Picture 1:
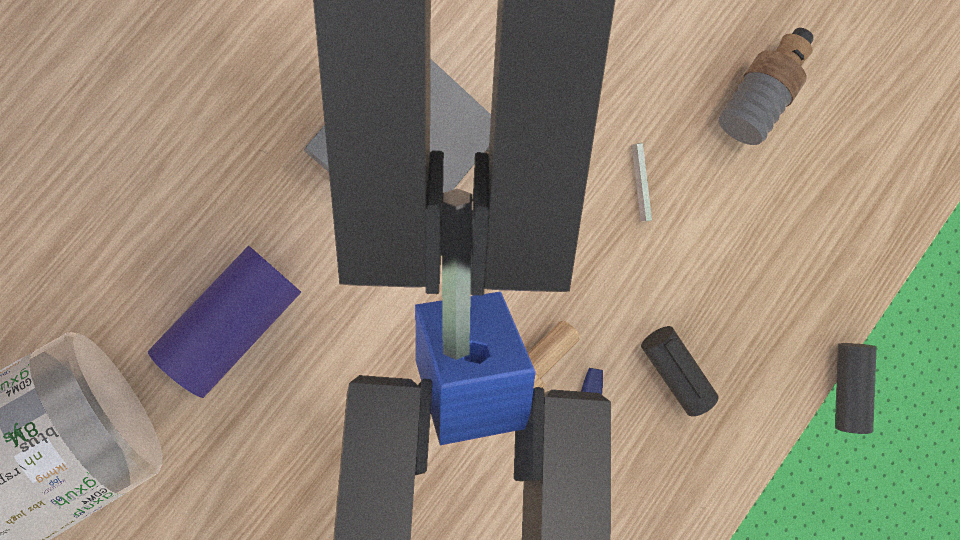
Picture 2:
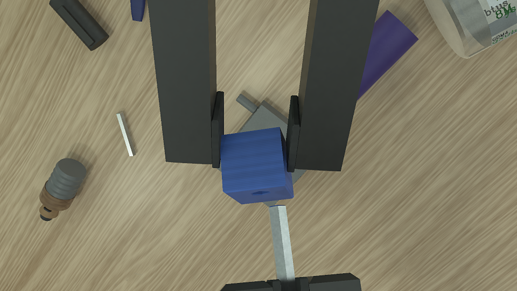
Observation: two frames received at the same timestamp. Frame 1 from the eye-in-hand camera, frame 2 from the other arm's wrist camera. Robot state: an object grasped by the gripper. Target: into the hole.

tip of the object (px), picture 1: (456, 349)
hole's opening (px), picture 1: (475, 351)
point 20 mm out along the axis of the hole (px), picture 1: (480, 275)
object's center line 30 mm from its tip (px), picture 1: (456, 224)
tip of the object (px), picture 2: (276, 206)
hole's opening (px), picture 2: (260, 193)
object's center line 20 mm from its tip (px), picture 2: (285, 276)
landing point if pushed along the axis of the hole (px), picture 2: (274, 189)
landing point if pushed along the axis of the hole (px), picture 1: (455, 368)
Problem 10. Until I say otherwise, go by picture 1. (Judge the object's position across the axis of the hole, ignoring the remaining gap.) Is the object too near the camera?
Yes
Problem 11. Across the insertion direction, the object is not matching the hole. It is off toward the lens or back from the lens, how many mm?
Toward the lens, 4.5 mm.
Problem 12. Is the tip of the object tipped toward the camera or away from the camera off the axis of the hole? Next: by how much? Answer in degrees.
0 degrees
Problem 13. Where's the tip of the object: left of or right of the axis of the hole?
left
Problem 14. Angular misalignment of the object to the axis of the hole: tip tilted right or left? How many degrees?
right, 1 degree
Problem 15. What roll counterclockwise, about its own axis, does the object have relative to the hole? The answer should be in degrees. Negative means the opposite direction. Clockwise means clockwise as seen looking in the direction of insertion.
-15
